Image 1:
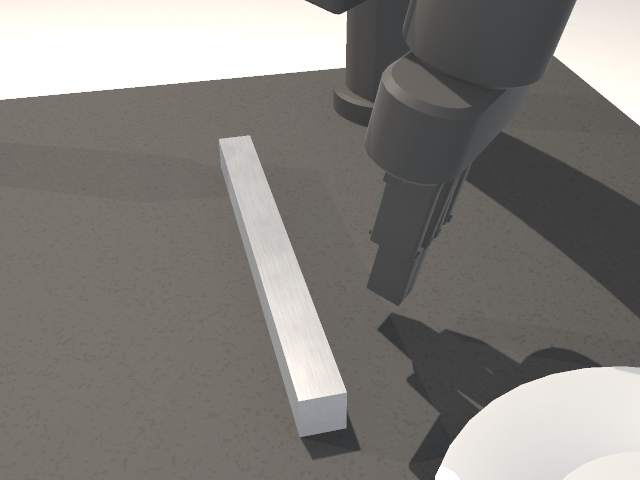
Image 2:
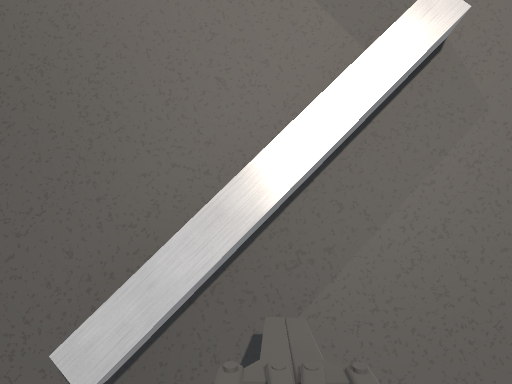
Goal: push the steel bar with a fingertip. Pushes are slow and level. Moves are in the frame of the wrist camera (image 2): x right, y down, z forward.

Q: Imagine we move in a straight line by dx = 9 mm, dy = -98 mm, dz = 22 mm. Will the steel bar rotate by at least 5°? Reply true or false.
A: false

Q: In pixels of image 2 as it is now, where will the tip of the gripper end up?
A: [297, 135]
